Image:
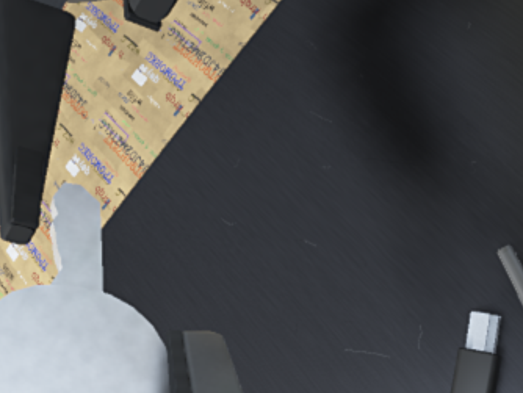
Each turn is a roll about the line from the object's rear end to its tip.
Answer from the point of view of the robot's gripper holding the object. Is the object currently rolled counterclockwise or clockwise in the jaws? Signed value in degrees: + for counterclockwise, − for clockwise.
-11.9

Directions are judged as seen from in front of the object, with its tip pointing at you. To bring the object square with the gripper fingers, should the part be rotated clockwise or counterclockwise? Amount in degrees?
clockwise, 11.9°

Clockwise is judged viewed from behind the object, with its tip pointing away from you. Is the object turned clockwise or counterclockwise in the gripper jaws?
clockwise

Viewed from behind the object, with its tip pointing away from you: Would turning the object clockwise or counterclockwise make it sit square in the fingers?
counterclockwise
